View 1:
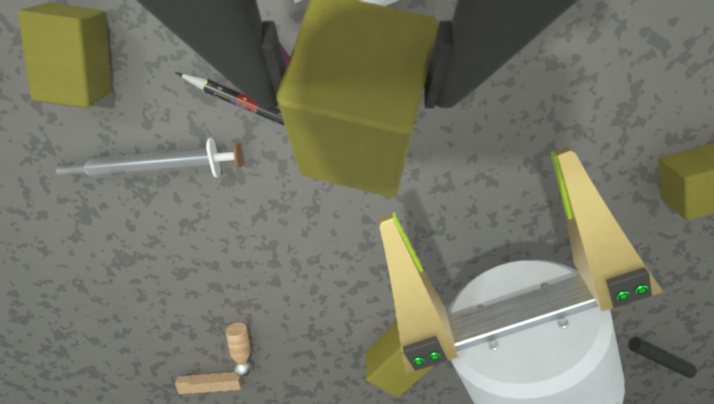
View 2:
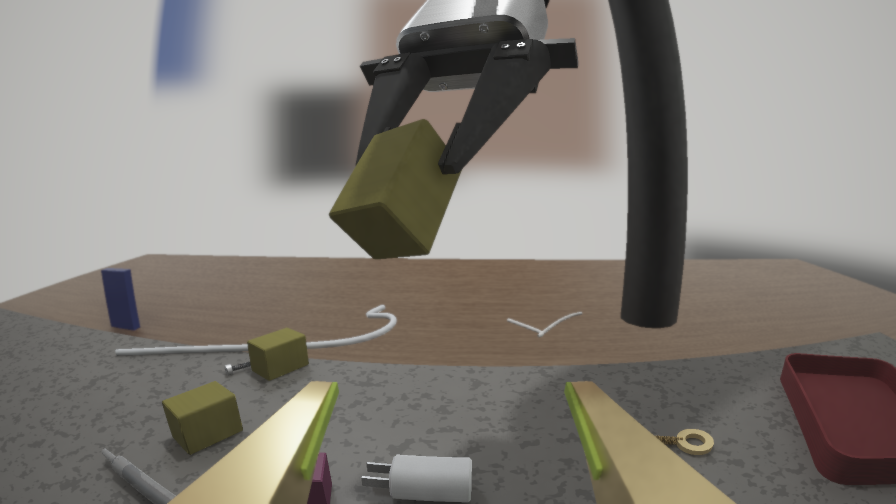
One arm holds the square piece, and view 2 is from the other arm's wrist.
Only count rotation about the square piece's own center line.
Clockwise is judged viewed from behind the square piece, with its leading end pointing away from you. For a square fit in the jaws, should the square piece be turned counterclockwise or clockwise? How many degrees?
counterclockwise, 15°

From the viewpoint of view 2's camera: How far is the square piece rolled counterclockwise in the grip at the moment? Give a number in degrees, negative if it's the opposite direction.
+15
